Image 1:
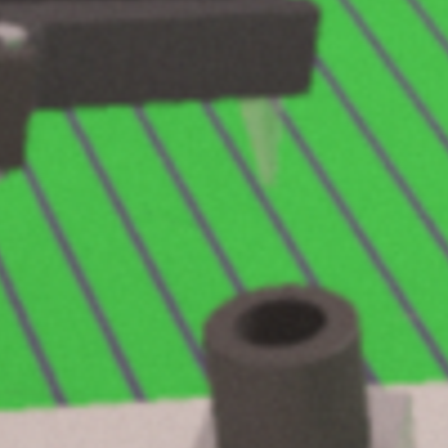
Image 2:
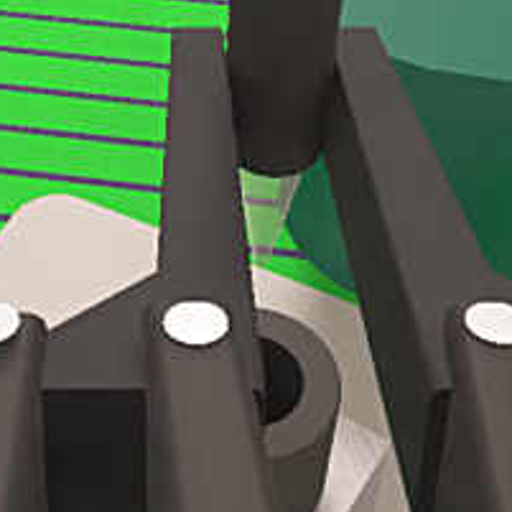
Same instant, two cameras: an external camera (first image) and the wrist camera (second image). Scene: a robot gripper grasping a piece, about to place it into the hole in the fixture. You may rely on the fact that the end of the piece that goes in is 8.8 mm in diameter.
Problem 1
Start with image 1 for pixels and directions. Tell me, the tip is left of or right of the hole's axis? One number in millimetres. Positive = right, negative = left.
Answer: 0.9
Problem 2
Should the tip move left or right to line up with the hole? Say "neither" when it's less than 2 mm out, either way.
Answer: neither
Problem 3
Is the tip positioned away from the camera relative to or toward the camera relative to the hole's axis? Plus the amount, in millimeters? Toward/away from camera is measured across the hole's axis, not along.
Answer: 0.2 mm away
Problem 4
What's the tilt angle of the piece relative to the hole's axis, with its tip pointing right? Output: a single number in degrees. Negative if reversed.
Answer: 0
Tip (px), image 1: (270, 184)
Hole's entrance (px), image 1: (280, 323)
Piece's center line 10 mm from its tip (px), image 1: (263, 127)
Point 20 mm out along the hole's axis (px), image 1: (267, 215)
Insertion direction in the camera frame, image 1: [0.05, 0.82, 0.57]
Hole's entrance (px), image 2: (250, 379)
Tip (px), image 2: (261, 261)
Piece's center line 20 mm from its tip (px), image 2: (271, 153)
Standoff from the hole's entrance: 25.3 mm
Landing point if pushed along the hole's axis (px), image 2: (250, 373)
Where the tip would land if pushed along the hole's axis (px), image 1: (285, 321)
